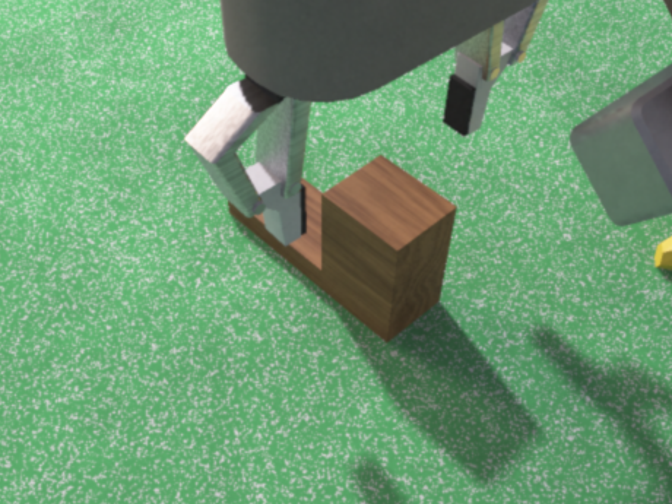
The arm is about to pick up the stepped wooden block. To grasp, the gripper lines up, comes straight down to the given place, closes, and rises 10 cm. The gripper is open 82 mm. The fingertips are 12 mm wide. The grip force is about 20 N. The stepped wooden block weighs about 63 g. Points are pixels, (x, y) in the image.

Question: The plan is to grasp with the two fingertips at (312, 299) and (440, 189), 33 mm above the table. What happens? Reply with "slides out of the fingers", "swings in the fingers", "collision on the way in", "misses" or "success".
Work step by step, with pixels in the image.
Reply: Way in: clear.
The fingers overlap it by 26 mm from their tips.
Width at the pads: 33 mm
Once gripped, the pads press on it about 5° from head-on.
Weight: about 63 g
Center of mass: (360, 242), 11 mm horizontally from the middle of where it's gripped
The pads can hold that.
Answer: success
